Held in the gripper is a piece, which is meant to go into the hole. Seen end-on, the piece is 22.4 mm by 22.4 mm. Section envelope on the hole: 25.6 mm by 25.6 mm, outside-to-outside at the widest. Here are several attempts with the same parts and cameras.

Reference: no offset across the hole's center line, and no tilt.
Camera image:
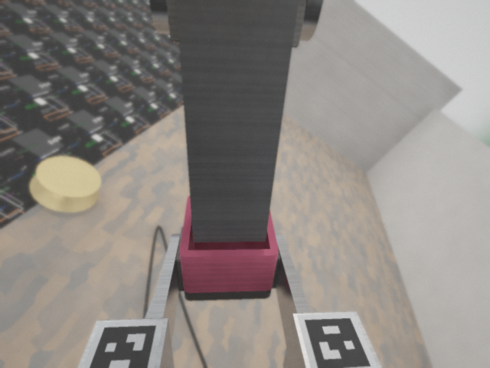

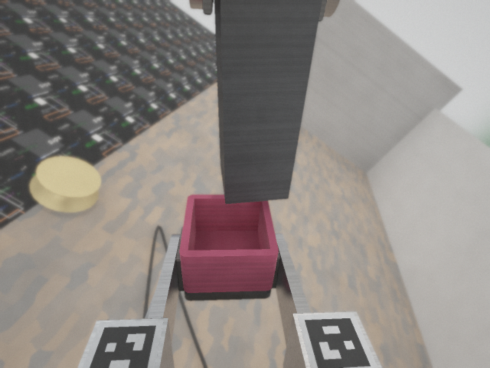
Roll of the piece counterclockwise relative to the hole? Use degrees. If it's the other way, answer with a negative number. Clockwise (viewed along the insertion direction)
5
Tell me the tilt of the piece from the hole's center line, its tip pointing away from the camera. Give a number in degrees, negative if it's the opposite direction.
5
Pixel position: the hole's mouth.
(228, 221)
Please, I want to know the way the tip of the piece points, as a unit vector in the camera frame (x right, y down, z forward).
[-0.03, 0.75, 0.66]

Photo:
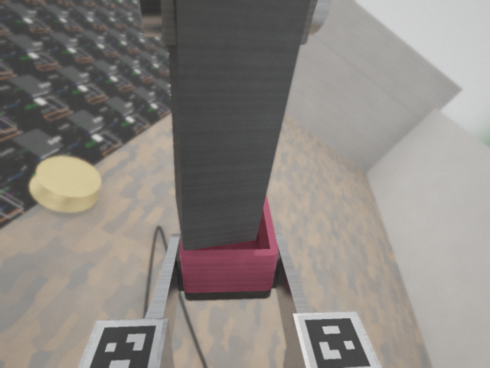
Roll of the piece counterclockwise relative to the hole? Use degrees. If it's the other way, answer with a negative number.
12
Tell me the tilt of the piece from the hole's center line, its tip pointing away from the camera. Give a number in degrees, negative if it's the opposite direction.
5
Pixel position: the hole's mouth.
(228, 221)
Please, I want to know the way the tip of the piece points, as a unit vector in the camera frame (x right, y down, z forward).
[-0.12, 0.75, 0.65]

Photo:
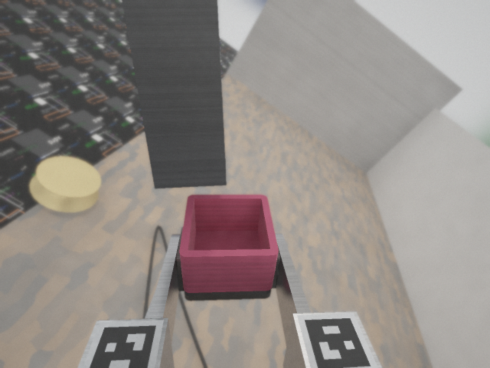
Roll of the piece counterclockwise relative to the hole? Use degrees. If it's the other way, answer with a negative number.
0
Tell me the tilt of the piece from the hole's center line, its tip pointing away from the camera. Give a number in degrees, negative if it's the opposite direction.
-10
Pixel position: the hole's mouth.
(228, 221)
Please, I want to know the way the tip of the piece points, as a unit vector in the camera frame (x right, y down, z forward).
[0.02, 0.89, 0.45]
